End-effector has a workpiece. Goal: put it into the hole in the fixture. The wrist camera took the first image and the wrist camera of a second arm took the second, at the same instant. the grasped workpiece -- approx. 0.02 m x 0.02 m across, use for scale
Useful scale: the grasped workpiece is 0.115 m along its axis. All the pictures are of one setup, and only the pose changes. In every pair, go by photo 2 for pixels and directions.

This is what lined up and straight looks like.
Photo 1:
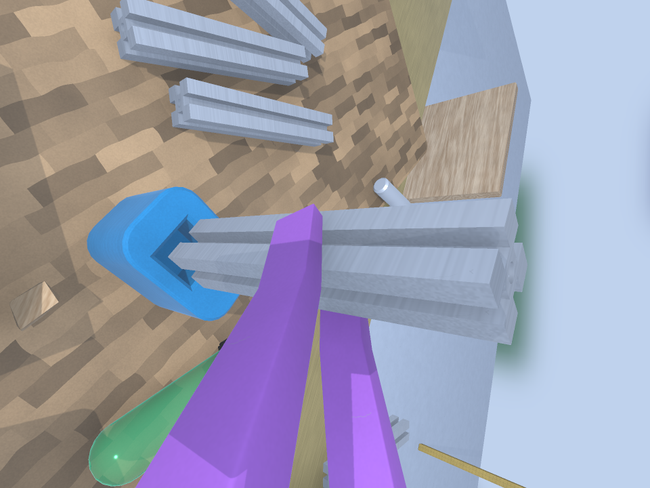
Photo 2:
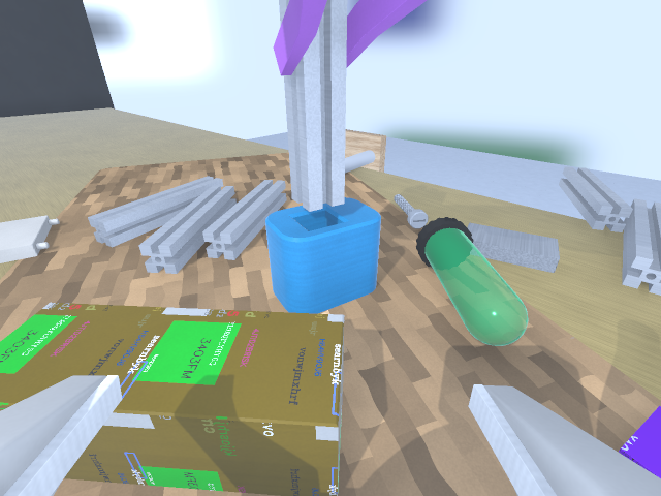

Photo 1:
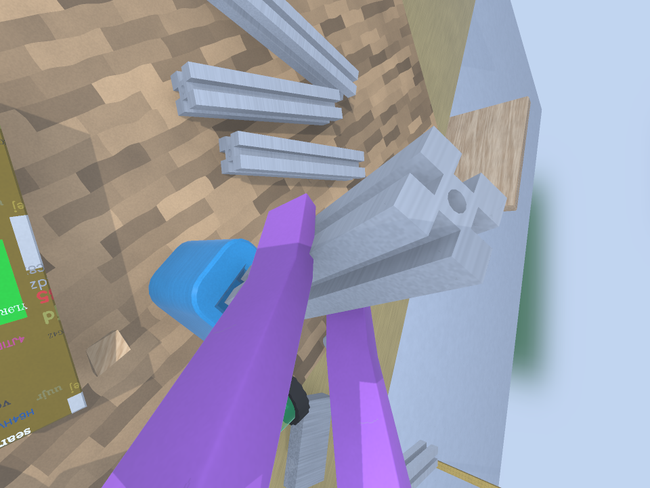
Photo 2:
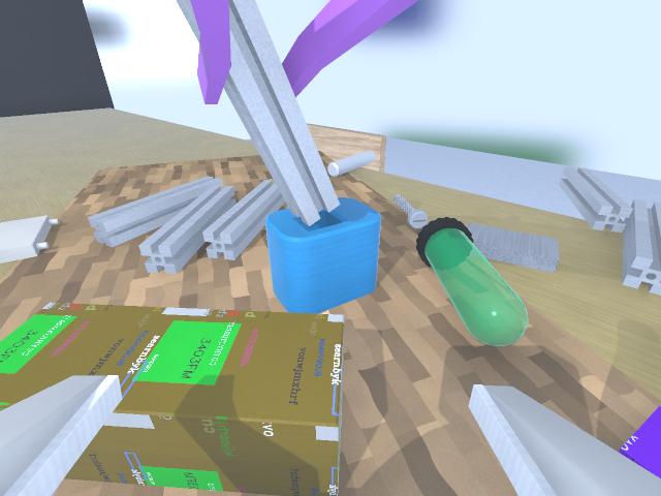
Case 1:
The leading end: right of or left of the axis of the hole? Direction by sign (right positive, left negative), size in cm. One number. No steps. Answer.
-0.1
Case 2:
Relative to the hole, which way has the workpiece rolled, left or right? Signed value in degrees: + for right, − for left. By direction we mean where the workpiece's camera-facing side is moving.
1
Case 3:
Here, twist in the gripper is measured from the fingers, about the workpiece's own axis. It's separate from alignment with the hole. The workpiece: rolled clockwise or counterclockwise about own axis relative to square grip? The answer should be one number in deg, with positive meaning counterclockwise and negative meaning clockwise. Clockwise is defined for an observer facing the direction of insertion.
0
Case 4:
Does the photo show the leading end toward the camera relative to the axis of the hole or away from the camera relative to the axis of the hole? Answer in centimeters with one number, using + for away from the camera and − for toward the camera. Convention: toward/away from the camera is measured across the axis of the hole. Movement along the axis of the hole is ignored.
0.2
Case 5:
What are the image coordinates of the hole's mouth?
(318, 217)
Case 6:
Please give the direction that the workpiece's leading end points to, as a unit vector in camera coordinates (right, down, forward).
[0.34, 0.69, 0.63]

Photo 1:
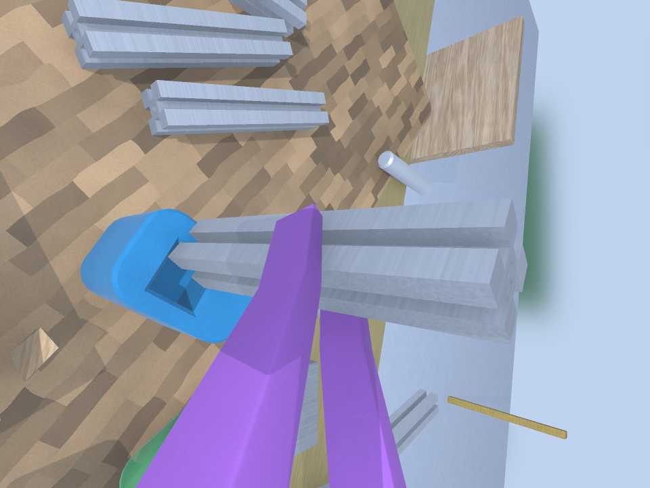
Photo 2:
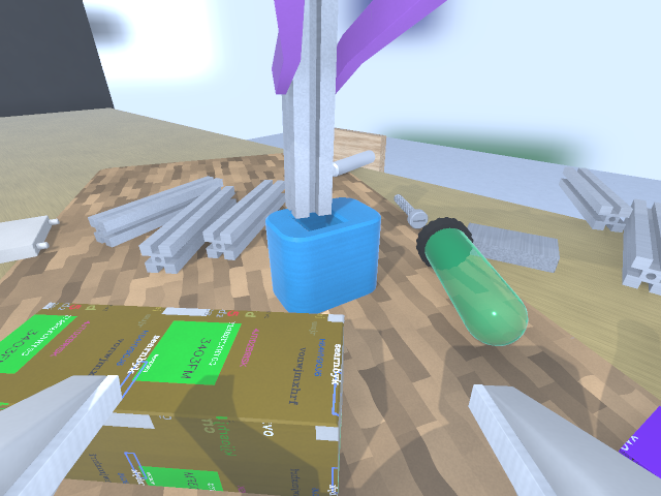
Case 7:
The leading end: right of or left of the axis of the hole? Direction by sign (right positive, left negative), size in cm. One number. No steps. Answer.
-0.5
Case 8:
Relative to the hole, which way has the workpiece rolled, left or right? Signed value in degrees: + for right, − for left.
-8
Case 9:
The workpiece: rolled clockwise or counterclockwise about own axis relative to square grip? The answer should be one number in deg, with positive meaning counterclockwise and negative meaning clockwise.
0
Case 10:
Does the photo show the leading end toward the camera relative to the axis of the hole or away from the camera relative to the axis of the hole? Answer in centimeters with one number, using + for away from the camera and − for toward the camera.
1.0
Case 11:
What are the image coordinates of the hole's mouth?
(318, 217)
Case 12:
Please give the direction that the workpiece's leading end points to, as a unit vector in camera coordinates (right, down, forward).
[-0.03, 0.88, 0.47]

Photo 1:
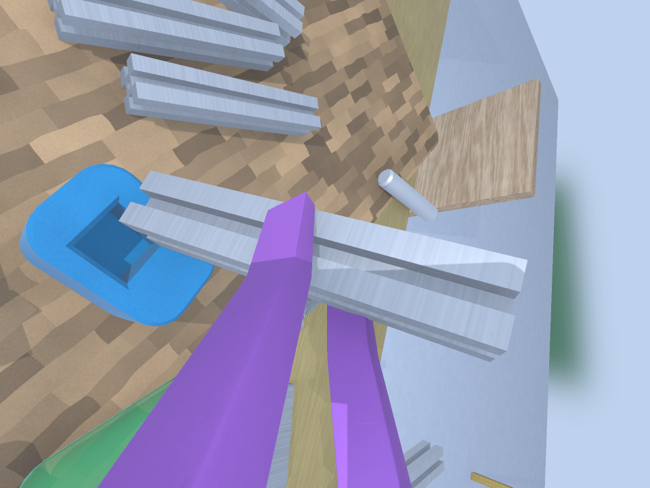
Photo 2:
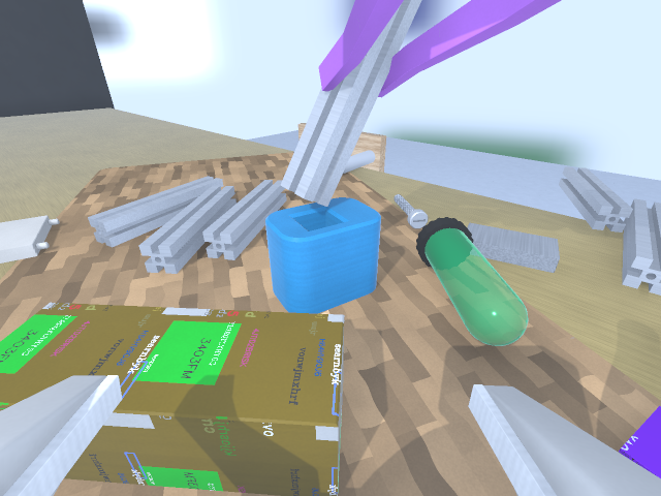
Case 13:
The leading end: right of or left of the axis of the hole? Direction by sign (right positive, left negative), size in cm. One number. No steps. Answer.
-0.7
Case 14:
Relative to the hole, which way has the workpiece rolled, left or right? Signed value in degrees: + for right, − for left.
14
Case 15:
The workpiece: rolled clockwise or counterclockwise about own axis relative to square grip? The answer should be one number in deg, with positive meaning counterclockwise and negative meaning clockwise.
14
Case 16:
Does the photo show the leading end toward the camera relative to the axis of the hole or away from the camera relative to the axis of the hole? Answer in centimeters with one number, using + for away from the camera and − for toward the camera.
1.2
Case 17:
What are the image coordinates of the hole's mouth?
(318, 217)
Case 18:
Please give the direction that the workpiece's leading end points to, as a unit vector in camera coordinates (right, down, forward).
[-0.42, 0.89, 0.19]
